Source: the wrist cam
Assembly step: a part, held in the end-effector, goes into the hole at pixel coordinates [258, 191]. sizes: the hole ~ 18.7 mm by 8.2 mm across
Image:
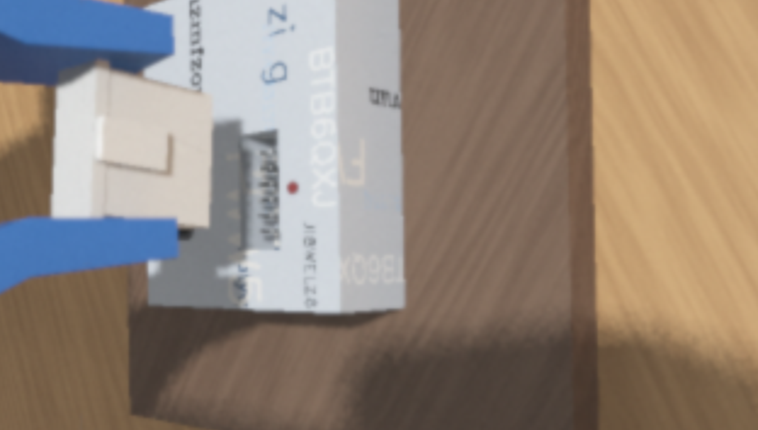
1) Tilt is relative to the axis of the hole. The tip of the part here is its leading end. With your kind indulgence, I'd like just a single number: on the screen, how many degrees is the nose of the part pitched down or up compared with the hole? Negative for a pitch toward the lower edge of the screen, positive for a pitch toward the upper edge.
-4°
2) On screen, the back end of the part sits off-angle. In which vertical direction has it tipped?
Up
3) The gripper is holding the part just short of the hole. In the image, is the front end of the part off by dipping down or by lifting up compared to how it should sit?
down
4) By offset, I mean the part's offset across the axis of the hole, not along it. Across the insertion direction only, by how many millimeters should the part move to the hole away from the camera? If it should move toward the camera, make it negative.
+5.7 mm
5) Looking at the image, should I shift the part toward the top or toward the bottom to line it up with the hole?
Shift it toward the bottom of the image.
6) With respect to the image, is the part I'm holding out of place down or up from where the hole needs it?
up
